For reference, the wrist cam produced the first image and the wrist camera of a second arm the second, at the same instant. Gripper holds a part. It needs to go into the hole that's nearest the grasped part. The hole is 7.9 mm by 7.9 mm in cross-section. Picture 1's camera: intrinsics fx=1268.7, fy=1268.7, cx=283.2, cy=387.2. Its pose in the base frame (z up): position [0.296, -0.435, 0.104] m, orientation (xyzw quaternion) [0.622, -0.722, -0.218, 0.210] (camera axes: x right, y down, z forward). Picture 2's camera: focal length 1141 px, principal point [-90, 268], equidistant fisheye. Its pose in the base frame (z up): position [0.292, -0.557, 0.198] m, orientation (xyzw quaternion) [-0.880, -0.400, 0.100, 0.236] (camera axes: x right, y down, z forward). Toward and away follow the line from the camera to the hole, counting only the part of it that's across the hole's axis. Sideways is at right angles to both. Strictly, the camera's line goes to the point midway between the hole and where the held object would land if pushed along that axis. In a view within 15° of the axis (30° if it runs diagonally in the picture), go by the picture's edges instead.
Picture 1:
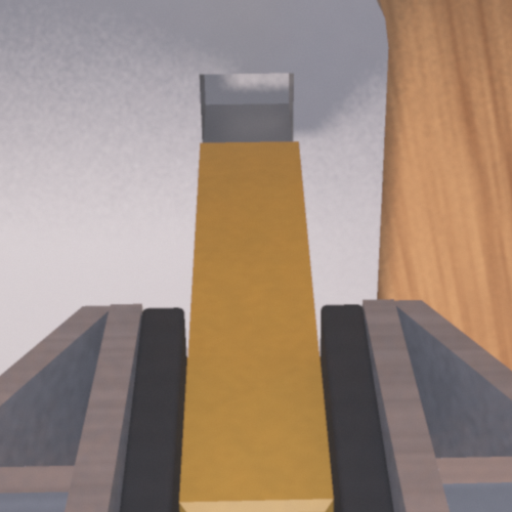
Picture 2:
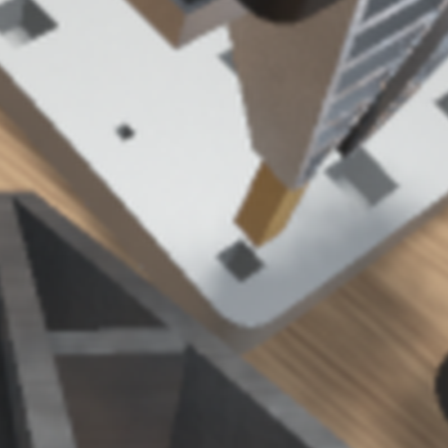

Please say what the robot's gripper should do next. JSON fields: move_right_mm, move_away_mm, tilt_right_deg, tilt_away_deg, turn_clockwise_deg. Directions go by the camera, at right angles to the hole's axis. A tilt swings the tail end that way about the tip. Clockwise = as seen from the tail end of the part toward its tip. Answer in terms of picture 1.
{"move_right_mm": -0.1, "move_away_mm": 0.1, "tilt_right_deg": 0, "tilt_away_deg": 0, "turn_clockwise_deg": 0}
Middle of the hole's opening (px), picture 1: [247, 118]
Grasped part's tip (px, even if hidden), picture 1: [250, 184]
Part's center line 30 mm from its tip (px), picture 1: [254, 416]
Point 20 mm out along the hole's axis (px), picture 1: [249, 229]
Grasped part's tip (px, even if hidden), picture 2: [257, 228]
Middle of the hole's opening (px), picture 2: [240, 260]
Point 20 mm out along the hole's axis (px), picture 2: [267, 207]
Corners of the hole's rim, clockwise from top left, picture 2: [214, 255], [241, 237], [266, 265], [239, 283]
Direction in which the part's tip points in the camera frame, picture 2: [-0.01, 0.49, 0.87]
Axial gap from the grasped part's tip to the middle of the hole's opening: 13.0 mm
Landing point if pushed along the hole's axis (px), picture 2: [240, 261]
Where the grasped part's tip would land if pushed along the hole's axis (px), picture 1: [248, 116]
